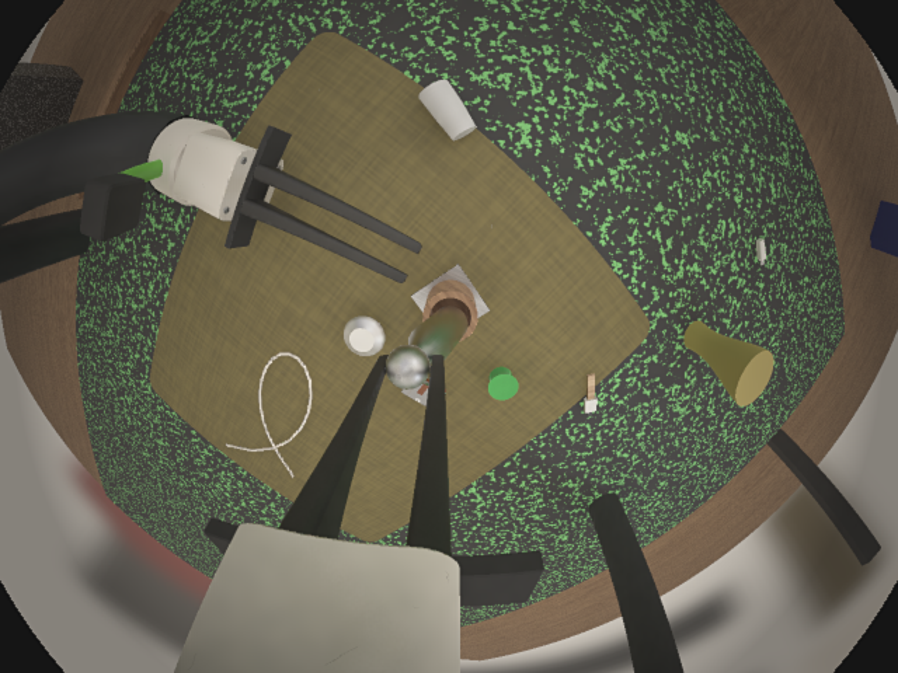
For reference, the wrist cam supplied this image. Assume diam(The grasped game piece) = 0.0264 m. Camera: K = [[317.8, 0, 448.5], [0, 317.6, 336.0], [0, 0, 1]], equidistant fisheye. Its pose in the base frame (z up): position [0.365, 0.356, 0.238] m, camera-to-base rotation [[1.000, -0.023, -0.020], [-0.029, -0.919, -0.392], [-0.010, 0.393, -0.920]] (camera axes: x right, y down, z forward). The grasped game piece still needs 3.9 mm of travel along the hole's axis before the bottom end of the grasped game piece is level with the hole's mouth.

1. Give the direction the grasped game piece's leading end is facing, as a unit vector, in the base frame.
[0.29, -0.05, -0.96]
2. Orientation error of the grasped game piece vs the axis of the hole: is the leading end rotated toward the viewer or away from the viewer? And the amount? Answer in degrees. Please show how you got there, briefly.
Leading end at (450, 323)
50 mm back along its center line: (425, 348)
If it were straight, that would be at (450, 353)
The difference has a component of 2.6 px toward the viewer
At about 1.52 px/mm, that's 2.6 / 1.52 = 1.7 mm
Its tail end leans asin(1.7 / 50) = 2° that way, so its leading end points away from the viewer
Final answer: away, 2°
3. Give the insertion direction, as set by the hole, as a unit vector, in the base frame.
[0.00, 0.00, -1.00]
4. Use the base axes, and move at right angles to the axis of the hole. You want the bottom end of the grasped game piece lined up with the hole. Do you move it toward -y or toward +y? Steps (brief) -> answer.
Move to the right ≈ -0.2 mm, along [1.00, -0.04, 0.00]
Move away from the viewer ≈ -2.7 mm, along [-0.04, -1.00, 0.00]
y: -0.2 × -0.04 + -2.7 × -1.0 = 2.7 mm
Final answer: +y
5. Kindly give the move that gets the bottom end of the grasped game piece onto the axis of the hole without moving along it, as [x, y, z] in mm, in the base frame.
[-0.1, 2.7, 0.0]
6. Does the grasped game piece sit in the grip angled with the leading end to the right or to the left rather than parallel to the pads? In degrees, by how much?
right, 17°
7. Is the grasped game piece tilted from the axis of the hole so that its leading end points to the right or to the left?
right
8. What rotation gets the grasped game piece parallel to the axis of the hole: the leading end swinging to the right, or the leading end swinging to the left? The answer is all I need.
left
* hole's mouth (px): (450, 317)
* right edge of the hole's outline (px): (471, 318)
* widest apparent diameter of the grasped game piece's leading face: 34 px
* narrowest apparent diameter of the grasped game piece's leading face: 31 px
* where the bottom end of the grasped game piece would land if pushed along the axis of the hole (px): (450, 321)
